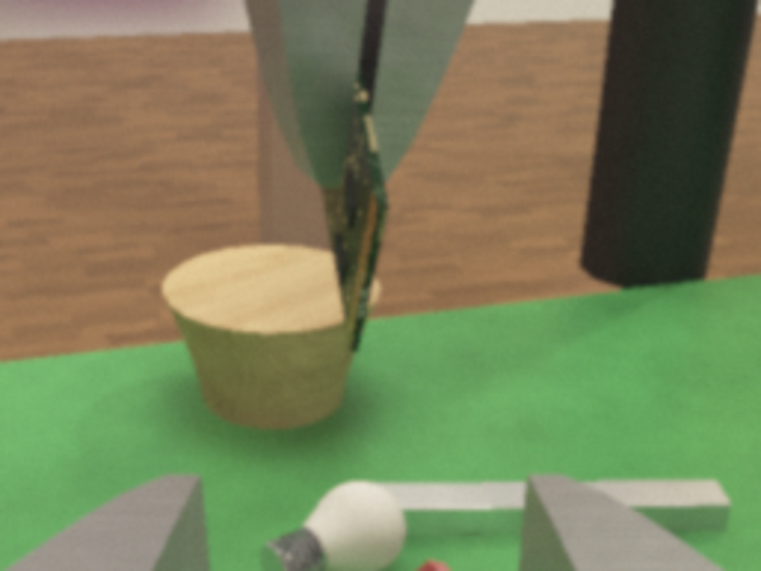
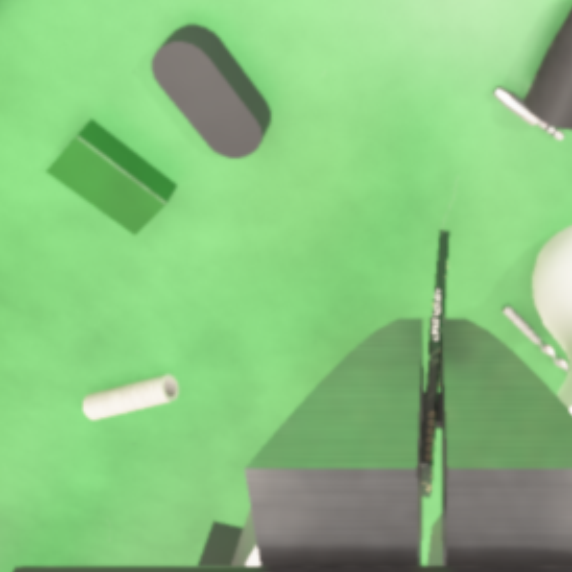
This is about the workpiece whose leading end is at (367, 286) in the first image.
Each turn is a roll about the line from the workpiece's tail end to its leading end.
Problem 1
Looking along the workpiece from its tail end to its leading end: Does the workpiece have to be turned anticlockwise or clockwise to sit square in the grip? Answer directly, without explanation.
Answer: anticlockwise
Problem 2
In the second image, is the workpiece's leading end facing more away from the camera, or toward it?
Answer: away
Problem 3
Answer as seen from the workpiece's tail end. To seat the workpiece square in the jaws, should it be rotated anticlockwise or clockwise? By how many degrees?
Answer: anticlockwise, 5°
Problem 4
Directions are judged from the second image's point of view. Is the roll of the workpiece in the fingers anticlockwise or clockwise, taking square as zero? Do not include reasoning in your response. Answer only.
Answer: clockwise
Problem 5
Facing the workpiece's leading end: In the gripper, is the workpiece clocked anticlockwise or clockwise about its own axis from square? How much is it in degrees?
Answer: anticlockwise, 5°
